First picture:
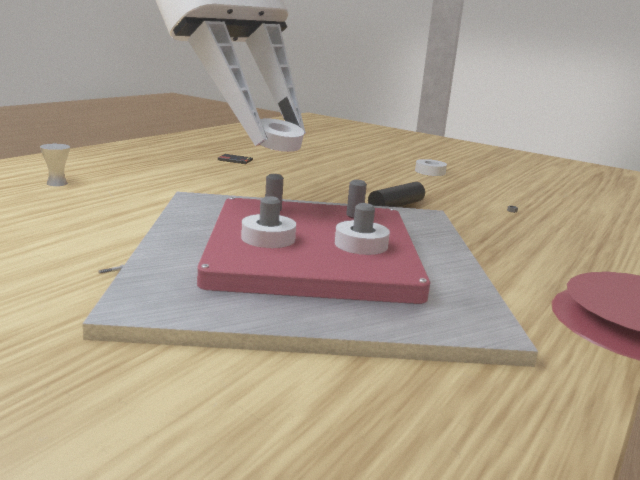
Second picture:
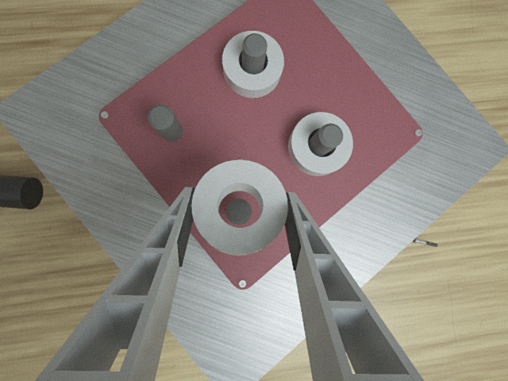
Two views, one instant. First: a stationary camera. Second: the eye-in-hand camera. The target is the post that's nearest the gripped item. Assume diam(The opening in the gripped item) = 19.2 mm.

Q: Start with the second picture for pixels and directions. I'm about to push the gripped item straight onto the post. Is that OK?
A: Not yet. Tilt the gripped item's tail end 11.0 deg toward the bottom of the picture, pivoting on its leading end. Then push it straight on.
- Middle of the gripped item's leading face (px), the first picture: (277, 142)
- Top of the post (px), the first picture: (275, 175)
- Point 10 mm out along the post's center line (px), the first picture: (275, 163)
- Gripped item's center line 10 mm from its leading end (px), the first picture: (279, 130)
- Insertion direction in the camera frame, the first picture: [-0.08, 0.94, 0.33]
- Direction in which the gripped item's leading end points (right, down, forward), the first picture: [-0.22, 0.87, 0.44]
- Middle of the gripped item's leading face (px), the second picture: (239, 211)
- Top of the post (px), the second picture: (238, 211)
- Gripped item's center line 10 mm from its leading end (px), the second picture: (240, 206)
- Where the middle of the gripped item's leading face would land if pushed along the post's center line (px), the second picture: (238, 211)
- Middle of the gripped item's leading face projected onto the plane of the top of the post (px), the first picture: (275, 175)
